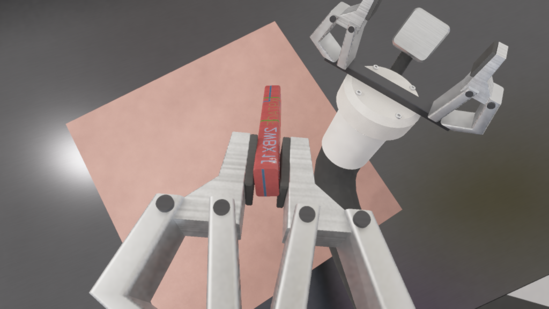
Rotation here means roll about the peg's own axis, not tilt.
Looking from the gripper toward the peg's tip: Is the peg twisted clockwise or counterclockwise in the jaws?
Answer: counterclockwise

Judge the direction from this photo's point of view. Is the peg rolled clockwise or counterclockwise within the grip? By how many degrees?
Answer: counterclockwise, 8°

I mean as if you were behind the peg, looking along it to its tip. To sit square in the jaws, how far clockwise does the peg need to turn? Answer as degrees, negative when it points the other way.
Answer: 8
